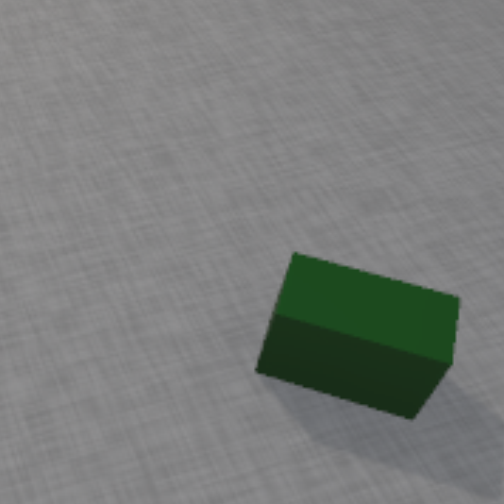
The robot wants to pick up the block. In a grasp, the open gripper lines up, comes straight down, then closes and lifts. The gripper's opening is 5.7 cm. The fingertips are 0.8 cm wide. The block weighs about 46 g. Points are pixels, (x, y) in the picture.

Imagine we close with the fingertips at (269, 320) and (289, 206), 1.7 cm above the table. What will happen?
A finger hits the block on the way in.
